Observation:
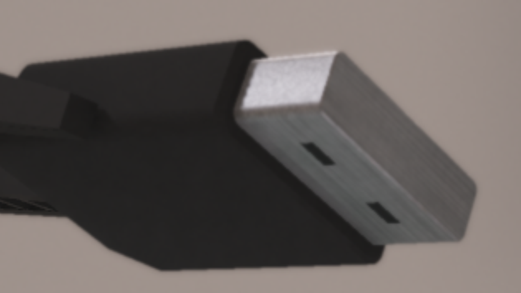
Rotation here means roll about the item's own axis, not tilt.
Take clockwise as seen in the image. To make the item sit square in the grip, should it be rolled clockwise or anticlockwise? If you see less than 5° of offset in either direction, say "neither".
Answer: anticlockwise

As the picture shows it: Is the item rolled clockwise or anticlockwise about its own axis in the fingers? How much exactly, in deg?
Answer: 14° clockwise
